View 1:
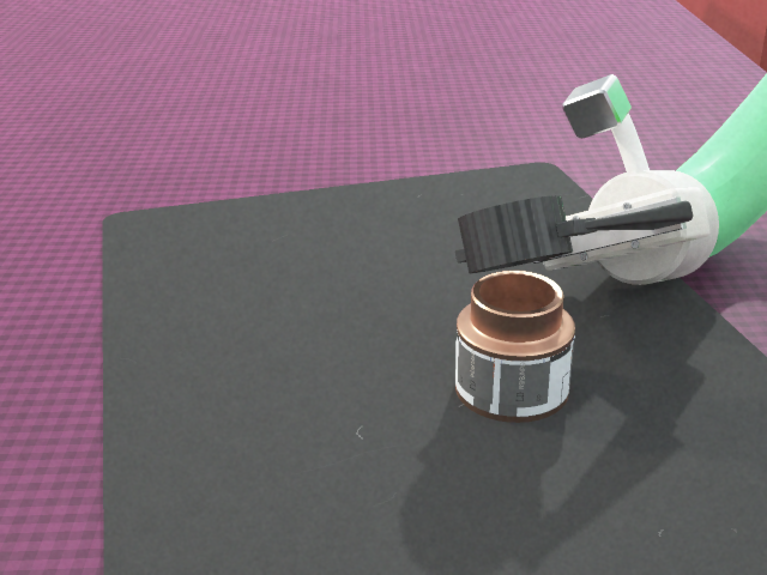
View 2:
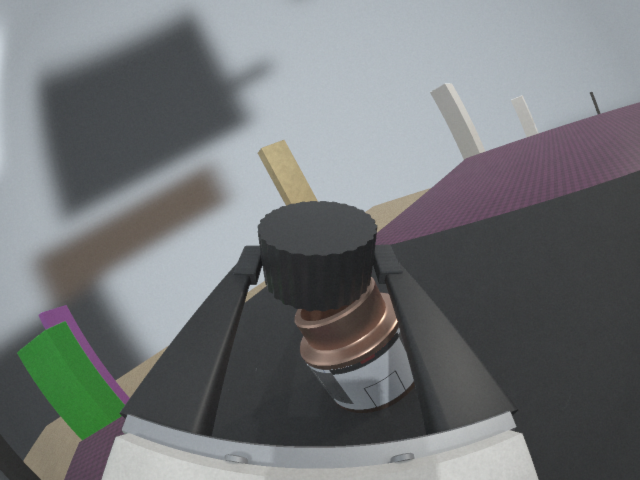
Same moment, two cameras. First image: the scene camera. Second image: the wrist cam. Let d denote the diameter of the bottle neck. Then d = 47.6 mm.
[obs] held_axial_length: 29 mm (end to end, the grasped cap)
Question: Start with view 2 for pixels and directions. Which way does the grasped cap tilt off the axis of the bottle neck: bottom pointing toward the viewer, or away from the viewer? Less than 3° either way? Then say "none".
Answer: away

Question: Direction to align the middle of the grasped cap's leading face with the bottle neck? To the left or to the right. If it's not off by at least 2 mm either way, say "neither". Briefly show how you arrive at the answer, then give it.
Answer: Bottom at (317, 273), bottle neck at (332, 297)
Gap along the axis ≈ 16.3 mm
Pushed straight on, it lands at (332, 299)
Its miss has a component of 0.7 px to the left
Scale that way ≈ 1.9 px/mm
Offset = 0.7 / 1.9 = 0.4 mm
Answer: neither

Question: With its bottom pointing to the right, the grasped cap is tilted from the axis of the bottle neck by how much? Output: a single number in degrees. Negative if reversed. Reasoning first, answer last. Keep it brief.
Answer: Bottom at (317, 273)
20 mm back along its center line: (317, 239)
If it were straight, that would be at (298, 239)
The difference has a component of 16.1 px to the right
At about 2.09 px/mm, that's 16.1 / 2.09 = 7.7 mm
Its top leans asin(7.7 / 20) = 23° that way, so its bottom points to the left
Answer: -23
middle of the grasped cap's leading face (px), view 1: (520, 262)
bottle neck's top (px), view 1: (517, 291)
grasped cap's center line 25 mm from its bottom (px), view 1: (510, 214)
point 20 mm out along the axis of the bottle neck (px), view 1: (519, 257)
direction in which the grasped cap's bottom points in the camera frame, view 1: [0.20, 0.98, -0.04]
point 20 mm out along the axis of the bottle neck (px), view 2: (314, 266)
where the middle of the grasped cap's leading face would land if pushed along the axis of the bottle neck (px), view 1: (519, 290)
